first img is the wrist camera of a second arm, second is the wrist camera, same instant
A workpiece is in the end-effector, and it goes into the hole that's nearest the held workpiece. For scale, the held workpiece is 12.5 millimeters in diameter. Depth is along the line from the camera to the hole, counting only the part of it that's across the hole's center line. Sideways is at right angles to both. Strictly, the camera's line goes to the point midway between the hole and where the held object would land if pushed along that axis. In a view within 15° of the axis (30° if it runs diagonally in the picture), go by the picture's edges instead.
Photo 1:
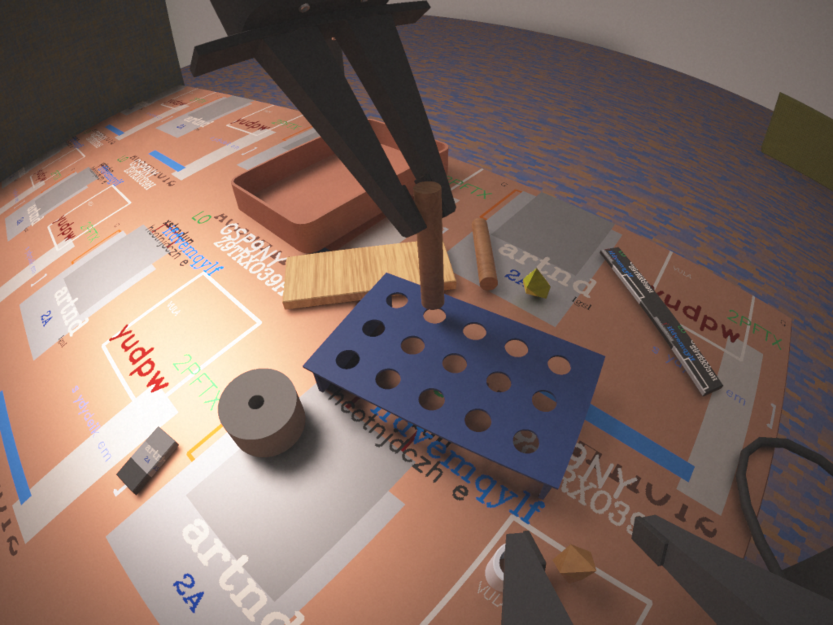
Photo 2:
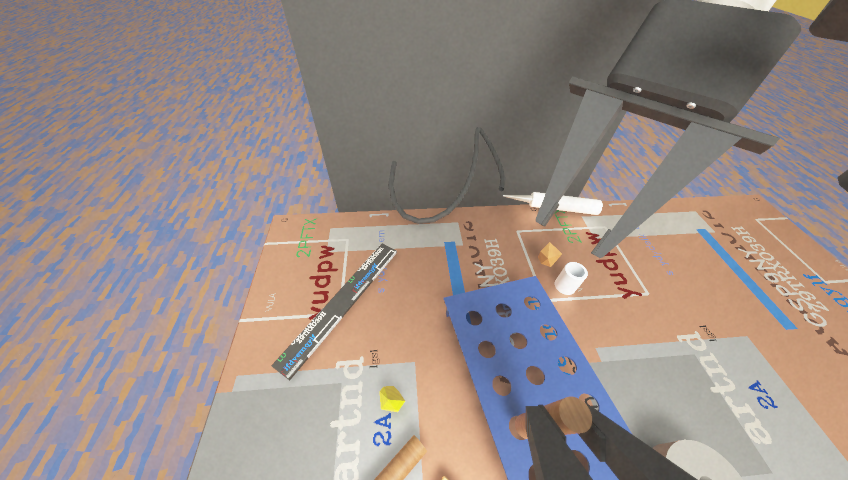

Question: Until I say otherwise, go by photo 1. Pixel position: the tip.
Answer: (432, 302)
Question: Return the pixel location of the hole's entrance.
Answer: (434, 314)
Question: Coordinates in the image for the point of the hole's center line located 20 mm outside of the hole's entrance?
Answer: (435, 288)
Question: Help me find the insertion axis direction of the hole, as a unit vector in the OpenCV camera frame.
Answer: [0.03, 0.69, 0.73]
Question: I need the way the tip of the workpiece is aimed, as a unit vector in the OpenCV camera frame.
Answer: [0.07, 0.73, 0.68]
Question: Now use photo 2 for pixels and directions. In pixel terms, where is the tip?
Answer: (525, 426)
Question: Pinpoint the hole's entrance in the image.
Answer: (519, 427)
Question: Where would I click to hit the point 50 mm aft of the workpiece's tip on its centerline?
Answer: (557, 418)
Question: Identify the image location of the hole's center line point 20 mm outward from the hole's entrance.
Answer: (529, 421)
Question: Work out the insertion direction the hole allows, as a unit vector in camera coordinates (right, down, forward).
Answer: [-0.02, 0.64, 0.77]
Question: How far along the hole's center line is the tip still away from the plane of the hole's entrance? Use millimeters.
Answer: 10.2 mm
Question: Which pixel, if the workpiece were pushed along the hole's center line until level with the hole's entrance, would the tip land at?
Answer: (520, 428)
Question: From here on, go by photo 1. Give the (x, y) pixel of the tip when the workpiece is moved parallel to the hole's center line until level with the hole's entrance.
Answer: (432, 315)
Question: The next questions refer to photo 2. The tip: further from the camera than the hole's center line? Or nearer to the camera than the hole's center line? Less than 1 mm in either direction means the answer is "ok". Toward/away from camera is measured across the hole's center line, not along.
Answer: ok
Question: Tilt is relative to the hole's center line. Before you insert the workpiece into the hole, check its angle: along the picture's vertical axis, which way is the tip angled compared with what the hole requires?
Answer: Up
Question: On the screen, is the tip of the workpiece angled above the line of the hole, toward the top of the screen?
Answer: Yes
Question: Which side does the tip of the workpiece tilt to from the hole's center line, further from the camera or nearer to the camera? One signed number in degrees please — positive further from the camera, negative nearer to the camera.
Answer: 3
